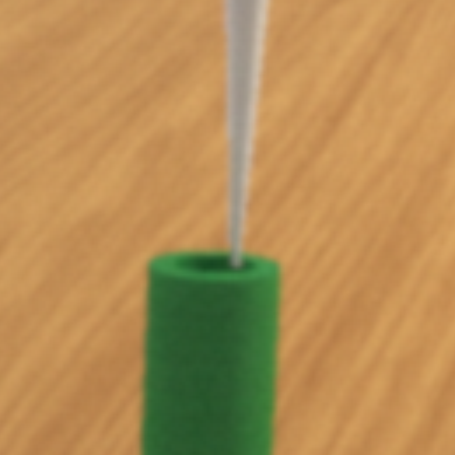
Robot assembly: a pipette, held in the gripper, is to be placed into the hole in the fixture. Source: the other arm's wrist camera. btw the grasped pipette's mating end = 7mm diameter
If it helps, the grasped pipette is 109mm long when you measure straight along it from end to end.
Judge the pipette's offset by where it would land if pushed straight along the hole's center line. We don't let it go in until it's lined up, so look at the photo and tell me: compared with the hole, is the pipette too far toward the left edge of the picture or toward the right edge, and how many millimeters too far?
Toward the right edge, 3 mm
